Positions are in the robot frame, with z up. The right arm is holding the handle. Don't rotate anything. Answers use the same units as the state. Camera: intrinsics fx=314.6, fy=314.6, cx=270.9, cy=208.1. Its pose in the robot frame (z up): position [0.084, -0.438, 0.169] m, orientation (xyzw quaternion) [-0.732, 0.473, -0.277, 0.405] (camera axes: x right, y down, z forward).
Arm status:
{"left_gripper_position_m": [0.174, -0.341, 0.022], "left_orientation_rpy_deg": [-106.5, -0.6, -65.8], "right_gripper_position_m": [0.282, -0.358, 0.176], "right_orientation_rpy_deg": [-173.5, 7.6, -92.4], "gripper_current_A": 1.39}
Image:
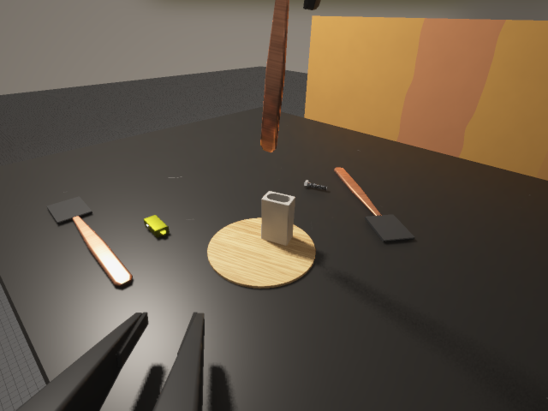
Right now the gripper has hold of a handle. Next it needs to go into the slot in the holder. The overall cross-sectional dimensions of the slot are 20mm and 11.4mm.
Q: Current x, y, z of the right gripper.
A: [0.282, -0.358, 0.176]
